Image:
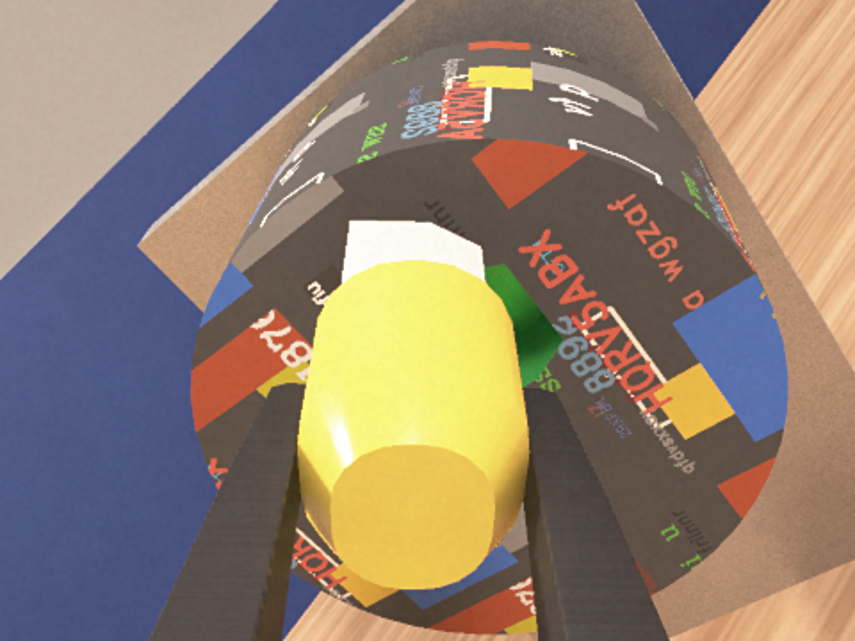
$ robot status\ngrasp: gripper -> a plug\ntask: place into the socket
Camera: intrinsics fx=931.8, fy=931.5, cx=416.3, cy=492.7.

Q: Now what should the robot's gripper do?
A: Swing the plug's rear end 4 degrees left, pivoting on its tip. Turn it 40 degrees counterclockwise, as seen from its rear end. Shift the plug 8 mm right and 8 mm away from the camera. Then push it straight in.
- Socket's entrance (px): (486, 334)
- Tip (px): (414, 296)
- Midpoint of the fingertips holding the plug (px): (413, 404)
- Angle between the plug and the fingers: 0 degrees
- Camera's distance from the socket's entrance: 11.3 cm
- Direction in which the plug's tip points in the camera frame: [0.00, -0.64, 0.77]
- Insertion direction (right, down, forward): [0.08, -0.63, 0.77]
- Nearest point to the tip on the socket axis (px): (485, 369)
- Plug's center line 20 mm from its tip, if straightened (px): (397, 399)
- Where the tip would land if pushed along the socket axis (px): (420, 263)
